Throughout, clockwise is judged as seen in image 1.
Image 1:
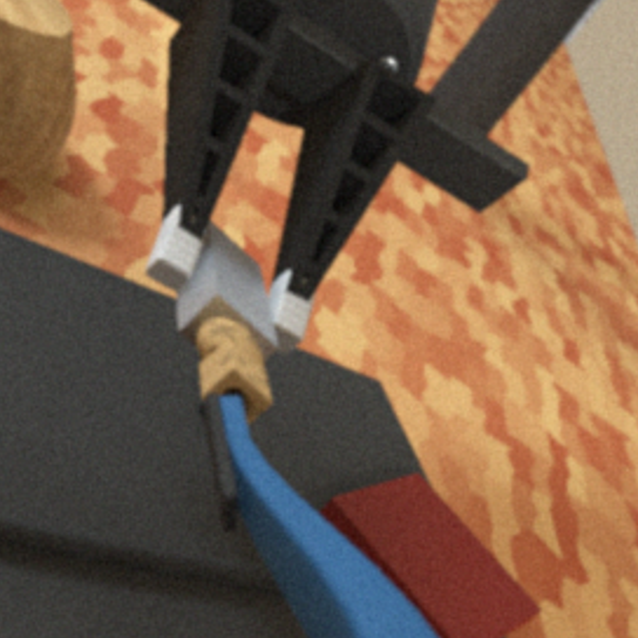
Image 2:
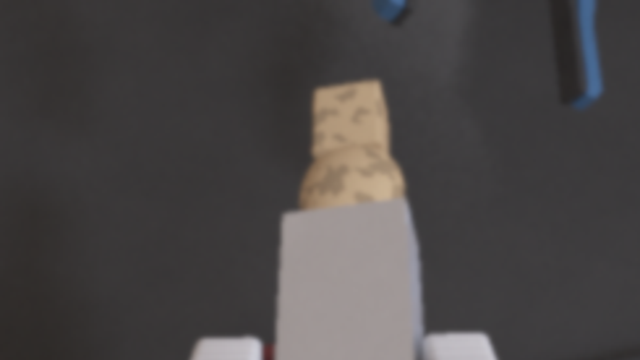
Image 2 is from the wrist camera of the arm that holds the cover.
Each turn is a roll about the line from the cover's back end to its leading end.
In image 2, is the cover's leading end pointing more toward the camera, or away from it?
Away

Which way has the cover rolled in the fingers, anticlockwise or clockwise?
Clockwise

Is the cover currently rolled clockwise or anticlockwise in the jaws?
Clockwise
